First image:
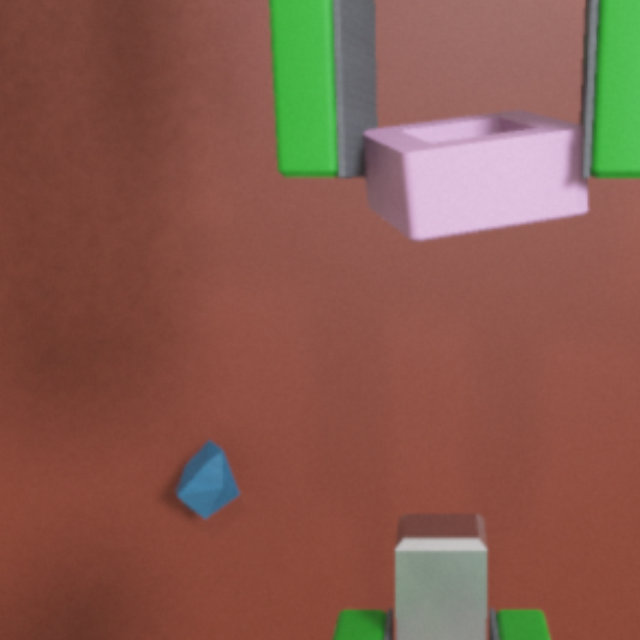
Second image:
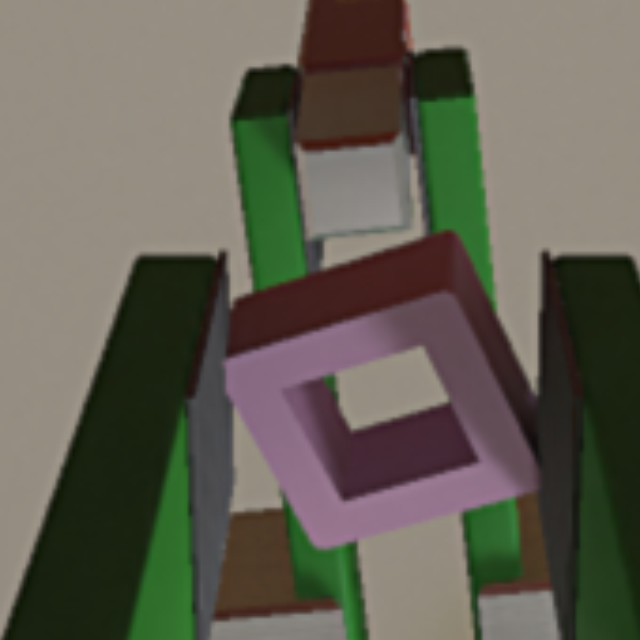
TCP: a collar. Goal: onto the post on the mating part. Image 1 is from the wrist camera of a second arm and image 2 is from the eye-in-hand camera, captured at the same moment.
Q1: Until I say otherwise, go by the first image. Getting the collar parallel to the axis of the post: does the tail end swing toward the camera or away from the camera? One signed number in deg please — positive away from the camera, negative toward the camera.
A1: +10

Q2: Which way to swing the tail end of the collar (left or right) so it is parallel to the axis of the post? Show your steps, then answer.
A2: Leading end at (472, 210)
10 mm back along its center line: (466, 120)
If it were straight, that would be at (473, 119)
The difference has a component of 7.5 px left
At about 8.88 px/mm, that's 7.5 / 8.88 = 0.8 mm
Its tail end leans asin(0.8 / 10) = 5° that way, so its leading end points right
Final answer: right

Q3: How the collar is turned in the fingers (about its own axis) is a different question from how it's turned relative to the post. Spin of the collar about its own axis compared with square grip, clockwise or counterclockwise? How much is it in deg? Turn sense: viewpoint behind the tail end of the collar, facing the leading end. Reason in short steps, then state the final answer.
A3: Across its leading end, its midline runs from (387, 224) to (554, 198)
Square in the fingers, that would run from (385, 216) to (561, 205)
So it's rolled about 23° counterclockwise
Final answer: counterclockwise, 23°

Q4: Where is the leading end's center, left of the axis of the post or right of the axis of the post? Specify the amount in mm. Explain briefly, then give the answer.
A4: Leading end at (472, 210), post at (441, 525)
Gap along the axis ≈ 39.4 mm
Pushed straight on, it lands at (469, 526)
Its miss has a component of 28.3 px right
Scale that way ≈ 7.71 px/mm
Offset = 28.3 / 7.71 = 3.7 mm
Final answer: right, 3.7 mm

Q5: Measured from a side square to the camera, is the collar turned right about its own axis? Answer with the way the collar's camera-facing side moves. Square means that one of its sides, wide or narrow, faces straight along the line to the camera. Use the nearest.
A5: yes

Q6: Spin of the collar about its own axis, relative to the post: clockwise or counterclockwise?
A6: counterclockwise
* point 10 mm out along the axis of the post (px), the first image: (441, 452)
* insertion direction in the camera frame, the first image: [0.00, 0.95, 0.32]
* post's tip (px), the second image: (353, 189)
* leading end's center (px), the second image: (388, 357)
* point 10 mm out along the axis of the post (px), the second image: (352, 225)
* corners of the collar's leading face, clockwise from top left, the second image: (228, 297), (455, 224), (546, 415), (327, 478)
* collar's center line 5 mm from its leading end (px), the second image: (384, 394)
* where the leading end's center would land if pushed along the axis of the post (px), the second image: (387, 187)

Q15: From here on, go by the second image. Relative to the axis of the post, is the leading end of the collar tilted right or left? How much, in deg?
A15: right, 4°

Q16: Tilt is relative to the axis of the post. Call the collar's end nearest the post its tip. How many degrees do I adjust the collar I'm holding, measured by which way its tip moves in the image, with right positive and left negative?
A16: -4°

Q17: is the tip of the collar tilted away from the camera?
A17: no

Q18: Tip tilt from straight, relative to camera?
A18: 10° toward the camera.
